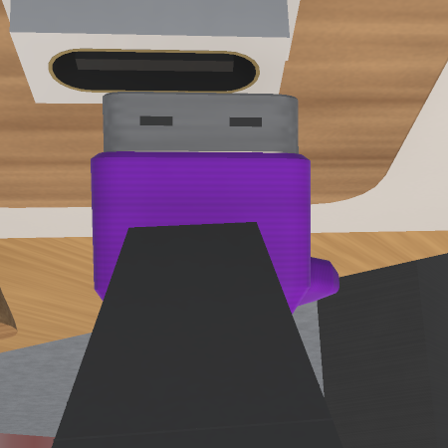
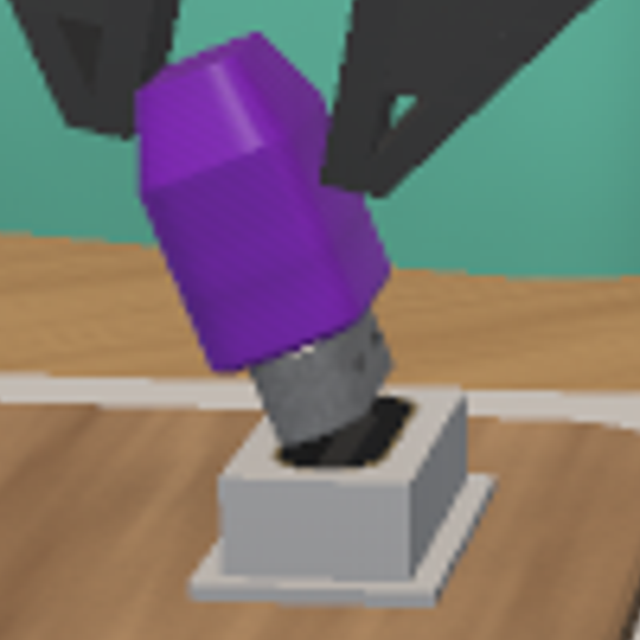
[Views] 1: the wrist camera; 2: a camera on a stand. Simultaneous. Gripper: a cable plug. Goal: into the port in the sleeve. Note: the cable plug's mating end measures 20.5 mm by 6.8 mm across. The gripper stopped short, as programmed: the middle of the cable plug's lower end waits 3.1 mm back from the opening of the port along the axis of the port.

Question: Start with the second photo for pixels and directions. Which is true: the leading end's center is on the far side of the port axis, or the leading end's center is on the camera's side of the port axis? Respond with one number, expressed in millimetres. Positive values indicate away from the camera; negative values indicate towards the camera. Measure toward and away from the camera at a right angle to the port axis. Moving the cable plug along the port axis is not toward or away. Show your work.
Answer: The second photo: leading end at [338, 405], port at [346, 431]
The first photo: leading end at [201, 97], port at [156, 72]
Let g be the gap along the axis, d the offset away from the second photo's camera, and s the offset to the right in the second photo
s ≈ -0.5 mm
In the second photo it looks 1.8 mm out along the axis: 0.97 g + 0.25 d = 1.8
In the first photo it looks 4.7 mm across the axis (right is positive): -0.98 d - 0.2 s = 4.7
Solving: g = 3.1 mm, d = -4.7 mm
So: -4.7

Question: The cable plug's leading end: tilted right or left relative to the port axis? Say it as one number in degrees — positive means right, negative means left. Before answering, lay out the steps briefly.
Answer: Leading end at [338, 405]
20 mm back along its center line: [231, 140]
If it were straight, that would be at [334, 124]
The difference has a component of 103.6 px left
At about 14.43 px/mm, that's 103.6 / 14.43 = 7.2 mm
Its tail end leans asin(7.2 / 20) = 21° that way, so its leading end points right
So: +21

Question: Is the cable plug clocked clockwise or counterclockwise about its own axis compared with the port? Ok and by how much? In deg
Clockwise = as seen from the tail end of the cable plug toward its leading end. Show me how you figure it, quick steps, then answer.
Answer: Across its leading end, its midline runs from [294, 421] to [383, 389]
Matched to the port, that would run from [295, 421] to [382, 389]
So it's rolled about 2° counterclockwise
So: 2° counterclockwise

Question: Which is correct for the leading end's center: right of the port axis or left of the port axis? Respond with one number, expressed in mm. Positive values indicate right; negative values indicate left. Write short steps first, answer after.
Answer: Leading end at [338, 405], port at [346, 431]
Gap along the axis ≈ 3.1 mm
Pushed straight in, it lands at [339, 448]
Its miss has a component of 7.5 px left
Scale that way ≈ 13.99 px/mm
Offset = 7.5 / 13.99 = 0.5 mm
So: -0.5

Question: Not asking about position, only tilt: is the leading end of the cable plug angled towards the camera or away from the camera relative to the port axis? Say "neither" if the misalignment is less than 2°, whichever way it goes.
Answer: towards

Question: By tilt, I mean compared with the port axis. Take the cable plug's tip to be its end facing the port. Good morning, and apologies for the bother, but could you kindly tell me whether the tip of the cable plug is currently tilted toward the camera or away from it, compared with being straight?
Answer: Toward
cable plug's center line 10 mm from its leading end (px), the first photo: [203, 192]
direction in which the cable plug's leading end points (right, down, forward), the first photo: [0.00, -1.00, -0.10]
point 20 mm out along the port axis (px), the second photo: [342, 155]
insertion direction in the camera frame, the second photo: [0.00, 0.94, 0.34]
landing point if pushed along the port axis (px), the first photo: [200, 71]

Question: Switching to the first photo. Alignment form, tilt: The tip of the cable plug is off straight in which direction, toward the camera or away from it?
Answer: The tip is off straight by 22° toward the camera.

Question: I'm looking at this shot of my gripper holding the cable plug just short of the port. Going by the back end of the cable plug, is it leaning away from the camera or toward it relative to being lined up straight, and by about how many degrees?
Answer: Away from the camera, 22°

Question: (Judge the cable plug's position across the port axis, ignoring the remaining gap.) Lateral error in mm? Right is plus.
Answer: 4.7 mm

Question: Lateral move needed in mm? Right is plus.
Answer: -4.7 mm
